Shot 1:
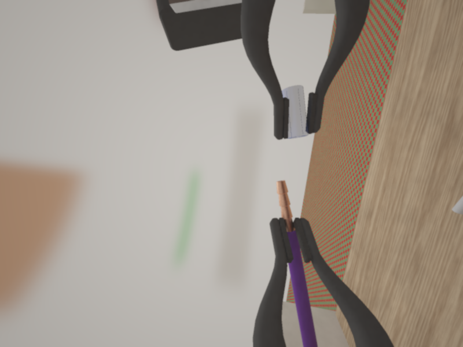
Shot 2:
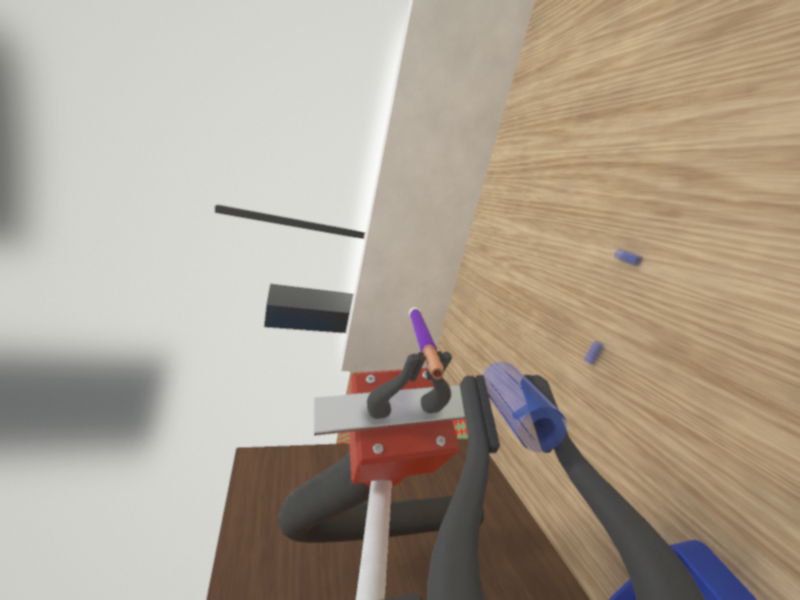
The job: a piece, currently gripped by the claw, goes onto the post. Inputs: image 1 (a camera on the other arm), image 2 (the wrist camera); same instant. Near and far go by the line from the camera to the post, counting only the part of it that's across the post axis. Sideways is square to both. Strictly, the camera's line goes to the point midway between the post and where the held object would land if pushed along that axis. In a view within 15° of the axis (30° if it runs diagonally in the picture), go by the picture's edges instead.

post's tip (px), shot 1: [280, 181]
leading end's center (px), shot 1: [297, 137]
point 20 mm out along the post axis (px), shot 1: [273, 141]
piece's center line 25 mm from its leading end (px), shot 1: [292, 89]
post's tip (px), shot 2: [437, 373]
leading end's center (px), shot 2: [499, 378]
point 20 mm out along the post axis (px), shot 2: [447, 400]
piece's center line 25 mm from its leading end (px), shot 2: [542, 429]
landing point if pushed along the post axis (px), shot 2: [480, 355]
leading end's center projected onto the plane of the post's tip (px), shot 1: [304, 175]

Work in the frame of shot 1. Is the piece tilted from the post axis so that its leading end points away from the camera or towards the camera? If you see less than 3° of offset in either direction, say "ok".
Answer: ok

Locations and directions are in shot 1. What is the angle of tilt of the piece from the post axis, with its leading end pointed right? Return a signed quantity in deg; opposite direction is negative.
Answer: -4

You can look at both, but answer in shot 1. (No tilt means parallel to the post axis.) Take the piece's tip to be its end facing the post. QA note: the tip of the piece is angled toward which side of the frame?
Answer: Left

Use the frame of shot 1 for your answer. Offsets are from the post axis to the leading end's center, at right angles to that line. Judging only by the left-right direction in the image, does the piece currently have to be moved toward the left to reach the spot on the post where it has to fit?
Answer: Yes

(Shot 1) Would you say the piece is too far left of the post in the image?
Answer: No

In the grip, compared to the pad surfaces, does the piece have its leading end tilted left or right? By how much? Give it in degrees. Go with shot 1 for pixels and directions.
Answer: left, 4°

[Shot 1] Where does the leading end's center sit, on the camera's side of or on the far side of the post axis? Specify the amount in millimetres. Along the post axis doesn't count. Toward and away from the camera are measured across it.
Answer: far side, 11 mm

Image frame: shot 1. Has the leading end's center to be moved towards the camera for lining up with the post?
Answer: yes
